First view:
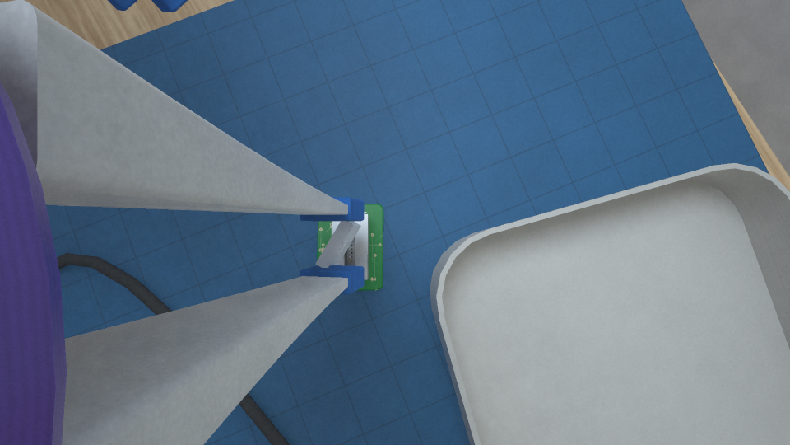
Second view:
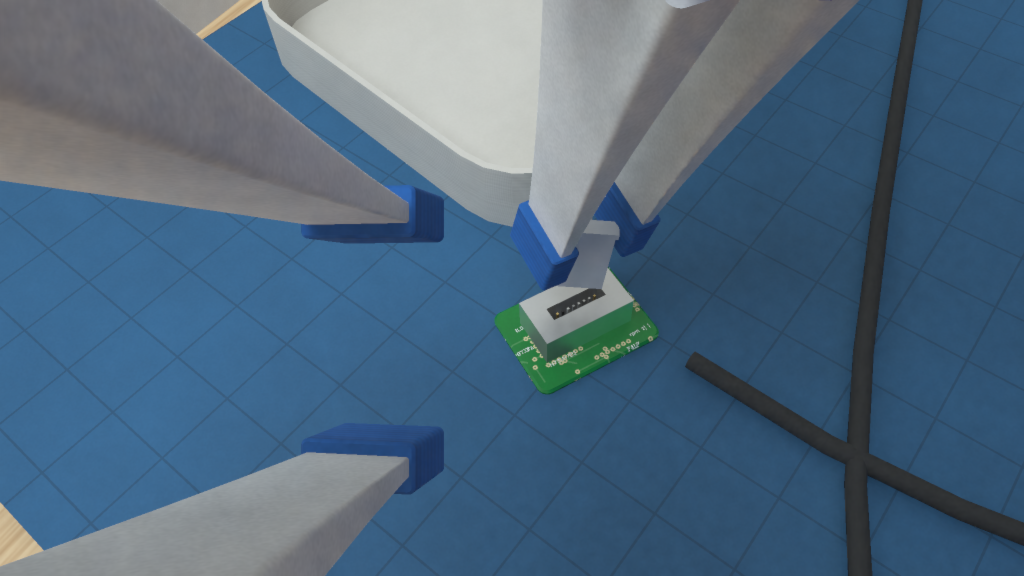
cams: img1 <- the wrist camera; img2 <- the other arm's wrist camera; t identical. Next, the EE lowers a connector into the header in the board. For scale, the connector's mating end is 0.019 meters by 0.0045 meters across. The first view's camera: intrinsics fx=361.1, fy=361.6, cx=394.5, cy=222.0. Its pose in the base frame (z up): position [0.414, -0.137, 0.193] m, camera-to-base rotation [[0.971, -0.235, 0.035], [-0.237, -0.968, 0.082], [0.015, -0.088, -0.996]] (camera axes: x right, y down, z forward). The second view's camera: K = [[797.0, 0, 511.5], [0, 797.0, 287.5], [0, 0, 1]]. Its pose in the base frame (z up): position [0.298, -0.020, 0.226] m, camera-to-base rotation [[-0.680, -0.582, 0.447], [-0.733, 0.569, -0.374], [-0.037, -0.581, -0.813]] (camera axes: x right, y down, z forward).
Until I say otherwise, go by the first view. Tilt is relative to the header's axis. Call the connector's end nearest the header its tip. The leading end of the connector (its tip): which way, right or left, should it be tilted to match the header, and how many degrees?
Left, 3°
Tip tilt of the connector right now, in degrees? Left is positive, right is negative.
-3°
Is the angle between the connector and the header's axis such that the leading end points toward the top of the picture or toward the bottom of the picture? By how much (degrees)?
up, 5°
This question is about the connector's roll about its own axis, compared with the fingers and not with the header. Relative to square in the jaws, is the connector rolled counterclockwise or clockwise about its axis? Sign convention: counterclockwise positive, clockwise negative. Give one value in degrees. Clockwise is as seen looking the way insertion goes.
-31
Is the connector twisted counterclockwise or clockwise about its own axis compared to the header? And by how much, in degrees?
clockwise, 31°
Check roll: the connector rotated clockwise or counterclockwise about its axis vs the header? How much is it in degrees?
clockwise, 31°
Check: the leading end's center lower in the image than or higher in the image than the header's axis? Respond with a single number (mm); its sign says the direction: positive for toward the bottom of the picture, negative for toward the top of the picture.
-2.5
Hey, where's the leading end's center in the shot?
(346, 240)
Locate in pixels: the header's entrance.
(349, 246)
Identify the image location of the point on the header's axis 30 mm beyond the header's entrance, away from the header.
(341, 245)
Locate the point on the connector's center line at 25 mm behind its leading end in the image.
(335, 244)
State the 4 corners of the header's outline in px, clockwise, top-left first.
(344, 227), (354, 227), (354, 266), (344, 266)
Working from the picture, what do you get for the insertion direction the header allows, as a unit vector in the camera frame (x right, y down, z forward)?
[-0.01, 0.09, 1.00]
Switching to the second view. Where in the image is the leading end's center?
(570, 281)
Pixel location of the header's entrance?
(576, 301)
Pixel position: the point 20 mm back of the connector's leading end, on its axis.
(579, 241)
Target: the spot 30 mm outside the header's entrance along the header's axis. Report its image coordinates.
(579, 243)
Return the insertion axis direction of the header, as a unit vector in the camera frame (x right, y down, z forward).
[0.04, 0.58, 0.81]
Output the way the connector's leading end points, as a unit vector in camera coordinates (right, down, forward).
[-0.07, 0.57, 0.82]
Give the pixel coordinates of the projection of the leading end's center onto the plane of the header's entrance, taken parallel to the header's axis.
(569, 305)
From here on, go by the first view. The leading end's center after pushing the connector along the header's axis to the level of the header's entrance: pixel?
(349, 241)
